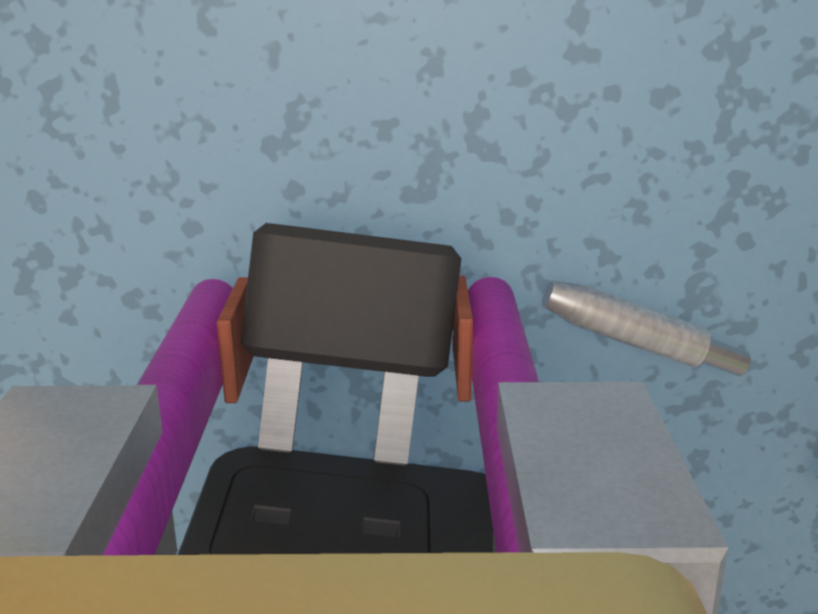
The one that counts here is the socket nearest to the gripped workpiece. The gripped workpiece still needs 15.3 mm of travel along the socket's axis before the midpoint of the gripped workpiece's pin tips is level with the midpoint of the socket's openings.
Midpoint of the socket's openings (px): x=326, y=521
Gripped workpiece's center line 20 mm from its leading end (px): x=345, y=352
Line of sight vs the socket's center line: 53°
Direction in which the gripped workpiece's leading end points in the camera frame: [-0.12, 0.99, 0.05]
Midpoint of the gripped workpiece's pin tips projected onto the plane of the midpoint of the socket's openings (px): x=325, y=521
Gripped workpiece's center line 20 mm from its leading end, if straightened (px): x=343, y=362

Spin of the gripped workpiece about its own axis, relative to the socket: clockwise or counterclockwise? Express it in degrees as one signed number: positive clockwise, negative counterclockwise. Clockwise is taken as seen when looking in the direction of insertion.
0

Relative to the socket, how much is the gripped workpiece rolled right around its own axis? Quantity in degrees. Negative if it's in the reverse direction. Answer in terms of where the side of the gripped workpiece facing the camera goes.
0

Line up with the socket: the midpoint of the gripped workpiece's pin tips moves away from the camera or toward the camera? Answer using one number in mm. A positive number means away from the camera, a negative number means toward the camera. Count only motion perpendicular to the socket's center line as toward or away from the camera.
0.1

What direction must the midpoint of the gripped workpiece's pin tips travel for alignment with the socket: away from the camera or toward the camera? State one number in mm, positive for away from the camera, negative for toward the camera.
0.1

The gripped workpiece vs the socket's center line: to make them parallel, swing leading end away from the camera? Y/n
Yes

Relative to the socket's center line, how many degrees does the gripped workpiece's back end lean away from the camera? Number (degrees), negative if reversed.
20

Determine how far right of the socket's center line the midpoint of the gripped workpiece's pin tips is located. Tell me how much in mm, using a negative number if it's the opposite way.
-0.1
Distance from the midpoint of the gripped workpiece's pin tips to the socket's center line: 0.2 mm
